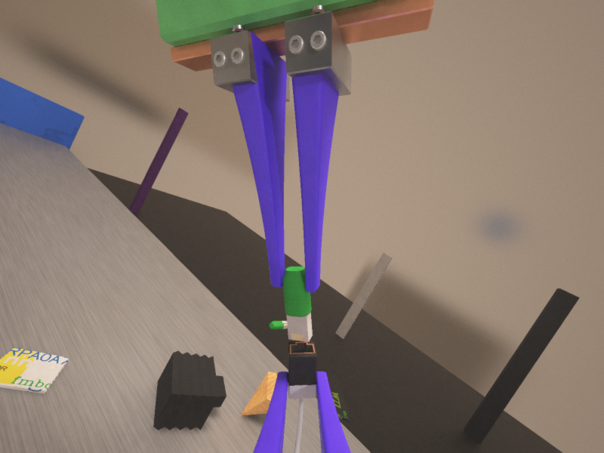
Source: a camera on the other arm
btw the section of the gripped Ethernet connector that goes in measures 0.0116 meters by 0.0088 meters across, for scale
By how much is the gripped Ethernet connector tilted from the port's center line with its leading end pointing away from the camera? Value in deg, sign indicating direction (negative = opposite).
0

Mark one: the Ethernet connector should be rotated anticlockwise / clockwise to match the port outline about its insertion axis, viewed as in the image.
anticlockwise

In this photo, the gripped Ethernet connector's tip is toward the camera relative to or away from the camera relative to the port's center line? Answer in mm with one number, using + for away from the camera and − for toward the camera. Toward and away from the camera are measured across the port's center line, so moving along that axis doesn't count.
2.3

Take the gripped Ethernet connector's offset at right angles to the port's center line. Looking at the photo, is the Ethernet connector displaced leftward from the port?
Yes

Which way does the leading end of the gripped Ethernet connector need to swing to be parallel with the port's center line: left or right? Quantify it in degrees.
Left, 5 degrees

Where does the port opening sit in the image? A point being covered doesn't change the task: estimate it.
(302, 348)

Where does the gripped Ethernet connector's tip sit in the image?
(300, 337)

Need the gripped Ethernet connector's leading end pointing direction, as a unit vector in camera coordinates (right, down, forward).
[0.07, 0.99, 0.14]

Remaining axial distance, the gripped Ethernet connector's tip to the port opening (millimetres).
5.2 mm

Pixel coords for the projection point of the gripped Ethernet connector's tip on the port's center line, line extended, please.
(302, 340)

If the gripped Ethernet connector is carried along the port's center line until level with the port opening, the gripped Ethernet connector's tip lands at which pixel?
(300, 346)

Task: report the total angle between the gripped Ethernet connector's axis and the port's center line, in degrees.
5 degrees
